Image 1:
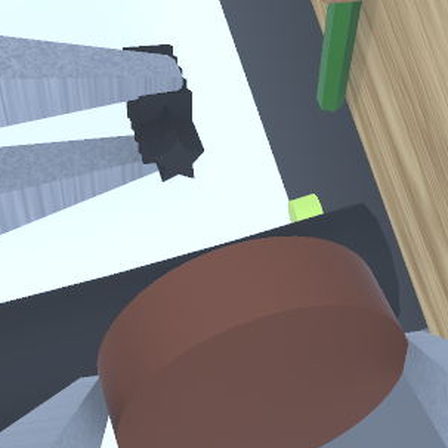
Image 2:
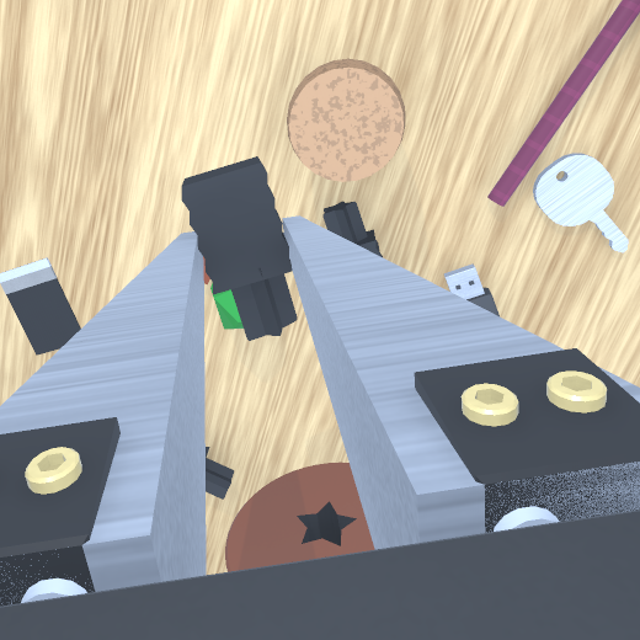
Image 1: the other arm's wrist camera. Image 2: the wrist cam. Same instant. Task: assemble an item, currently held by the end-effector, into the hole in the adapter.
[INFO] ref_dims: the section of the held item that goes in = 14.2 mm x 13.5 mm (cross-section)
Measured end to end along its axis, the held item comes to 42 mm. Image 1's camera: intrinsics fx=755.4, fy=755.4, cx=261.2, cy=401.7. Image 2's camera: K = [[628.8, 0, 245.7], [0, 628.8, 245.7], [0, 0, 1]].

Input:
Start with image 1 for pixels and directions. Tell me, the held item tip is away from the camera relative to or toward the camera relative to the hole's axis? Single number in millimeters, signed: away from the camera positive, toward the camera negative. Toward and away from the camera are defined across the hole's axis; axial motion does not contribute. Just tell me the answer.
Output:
5.1

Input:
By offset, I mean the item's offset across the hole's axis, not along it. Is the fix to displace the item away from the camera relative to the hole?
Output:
No

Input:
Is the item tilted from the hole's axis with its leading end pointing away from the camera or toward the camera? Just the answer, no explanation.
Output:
Toward

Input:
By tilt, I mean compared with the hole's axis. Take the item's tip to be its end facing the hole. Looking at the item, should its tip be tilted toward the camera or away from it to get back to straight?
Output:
away

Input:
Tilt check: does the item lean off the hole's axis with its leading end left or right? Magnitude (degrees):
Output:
Left, 1°

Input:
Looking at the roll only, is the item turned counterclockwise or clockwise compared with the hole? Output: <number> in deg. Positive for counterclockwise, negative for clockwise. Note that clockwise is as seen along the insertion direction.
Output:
0
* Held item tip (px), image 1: (178, 161)
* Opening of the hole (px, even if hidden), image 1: (255, 339)
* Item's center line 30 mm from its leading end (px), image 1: (155, 99)
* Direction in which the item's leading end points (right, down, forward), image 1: [0.28, 0.77, -0.57]
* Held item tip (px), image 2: (270, 328)
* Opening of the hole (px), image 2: (324, 524)
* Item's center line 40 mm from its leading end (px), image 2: (223, 179)
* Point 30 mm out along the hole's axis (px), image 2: (309, 436)
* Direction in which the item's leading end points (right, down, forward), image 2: [0.29, 0.93, 0.25]
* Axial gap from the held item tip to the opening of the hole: 63.2 mm
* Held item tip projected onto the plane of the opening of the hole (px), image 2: (306, 525)
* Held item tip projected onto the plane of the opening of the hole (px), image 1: (256, 352)

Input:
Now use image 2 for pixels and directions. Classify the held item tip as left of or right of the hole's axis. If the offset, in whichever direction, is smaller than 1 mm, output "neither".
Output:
Left

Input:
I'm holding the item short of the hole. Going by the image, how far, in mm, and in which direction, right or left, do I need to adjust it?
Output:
5.1 mm, right
